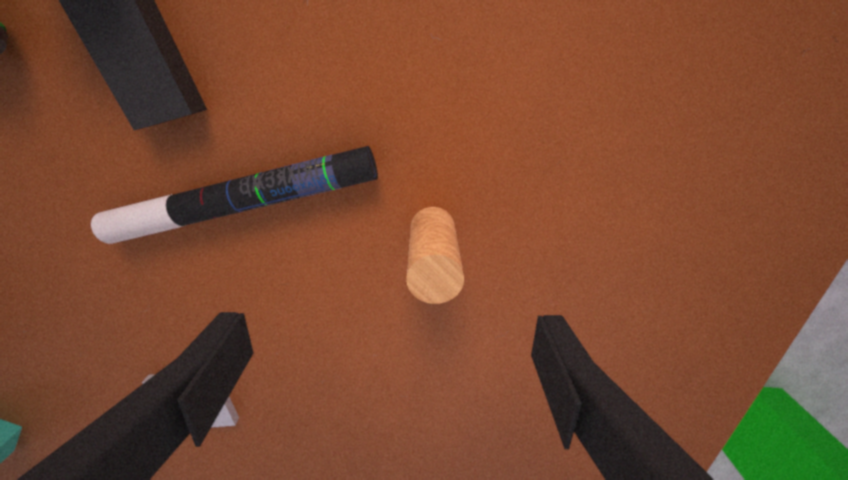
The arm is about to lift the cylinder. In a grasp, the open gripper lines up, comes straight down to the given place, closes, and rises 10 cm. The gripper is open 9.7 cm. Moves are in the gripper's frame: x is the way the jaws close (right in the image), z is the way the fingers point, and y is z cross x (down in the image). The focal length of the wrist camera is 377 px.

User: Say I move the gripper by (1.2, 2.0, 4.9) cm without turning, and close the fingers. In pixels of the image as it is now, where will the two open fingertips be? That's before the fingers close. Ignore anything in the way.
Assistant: (325, 299) and (526, 301)

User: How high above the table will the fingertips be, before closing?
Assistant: 3.1 cm

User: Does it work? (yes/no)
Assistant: no

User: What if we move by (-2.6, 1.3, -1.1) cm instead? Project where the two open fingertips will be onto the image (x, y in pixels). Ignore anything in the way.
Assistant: (163, 383) and (457, 386)

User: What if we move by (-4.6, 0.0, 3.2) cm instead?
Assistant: (171, 282) and (404, 284)

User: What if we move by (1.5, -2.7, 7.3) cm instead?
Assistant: (332, 190) and (532, 192)

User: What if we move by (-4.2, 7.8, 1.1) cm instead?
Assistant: (199, 451) and (411, 452)
